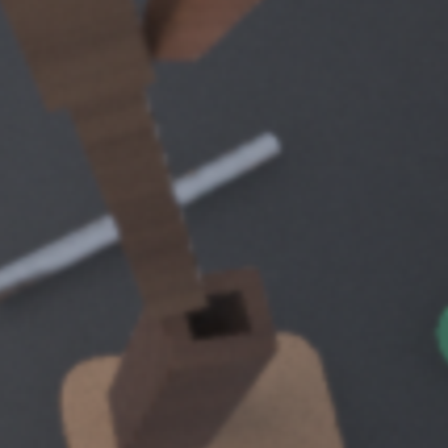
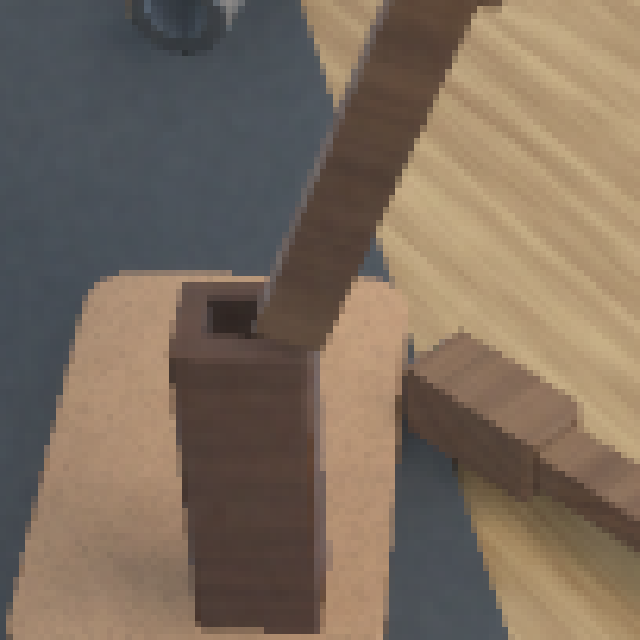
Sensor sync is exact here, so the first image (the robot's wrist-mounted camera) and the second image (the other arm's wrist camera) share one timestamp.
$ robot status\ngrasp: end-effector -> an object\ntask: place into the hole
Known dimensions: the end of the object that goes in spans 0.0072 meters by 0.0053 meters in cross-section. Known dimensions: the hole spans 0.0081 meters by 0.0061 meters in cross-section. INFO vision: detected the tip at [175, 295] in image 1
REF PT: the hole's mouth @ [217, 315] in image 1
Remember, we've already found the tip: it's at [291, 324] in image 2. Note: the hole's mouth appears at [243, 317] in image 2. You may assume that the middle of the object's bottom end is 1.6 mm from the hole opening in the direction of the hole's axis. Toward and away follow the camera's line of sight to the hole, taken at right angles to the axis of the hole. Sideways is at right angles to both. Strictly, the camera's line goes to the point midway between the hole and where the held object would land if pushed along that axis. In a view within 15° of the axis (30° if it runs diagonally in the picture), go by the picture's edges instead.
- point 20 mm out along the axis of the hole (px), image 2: [232, 159]
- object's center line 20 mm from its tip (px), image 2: [349, 188]
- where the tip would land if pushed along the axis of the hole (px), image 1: [172, 300]
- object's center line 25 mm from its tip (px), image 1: [140, 192]
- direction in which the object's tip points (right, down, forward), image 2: [-0.34, 0.65, 0.68]
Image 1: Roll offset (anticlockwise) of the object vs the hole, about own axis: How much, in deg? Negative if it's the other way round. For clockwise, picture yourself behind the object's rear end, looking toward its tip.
-1
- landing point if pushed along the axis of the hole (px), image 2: [291, 337]
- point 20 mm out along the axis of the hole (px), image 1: [256, 242]
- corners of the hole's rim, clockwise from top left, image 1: [181, 298], [241, 289], [252, 333], [191, 341]
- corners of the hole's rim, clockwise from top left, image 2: [207, 298], [284, 300], [279, 338], [200, 336]
